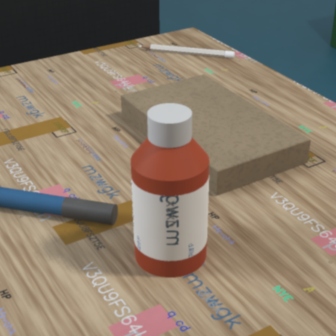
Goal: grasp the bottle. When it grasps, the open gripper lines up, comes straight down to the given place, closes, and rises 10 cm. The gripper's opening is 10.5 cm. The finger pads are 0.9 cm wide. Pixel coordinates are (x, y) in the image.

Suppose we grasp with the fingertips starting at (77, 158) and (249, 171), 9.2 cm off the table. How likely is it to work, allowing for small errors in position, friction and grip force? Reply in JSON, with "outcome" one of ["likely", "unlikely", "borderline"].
{"outcome": "unlikely"}
